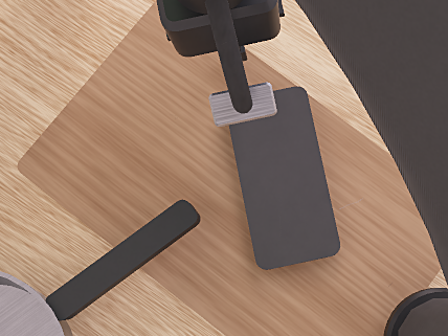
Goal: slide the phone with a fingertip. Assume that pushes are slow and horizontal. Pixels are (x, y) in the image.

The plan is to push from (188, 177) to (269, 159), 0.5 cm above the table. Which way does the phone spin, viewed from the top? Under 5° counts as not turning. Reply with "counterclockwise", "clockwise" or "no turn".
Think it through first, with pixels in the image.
In the image, it goes mostly right.
The center of mass is at (282, 176).
The push's line passes above the center of mass.
Pushing right, above the center of mass, turns it clockwise.
Answer: clockwise
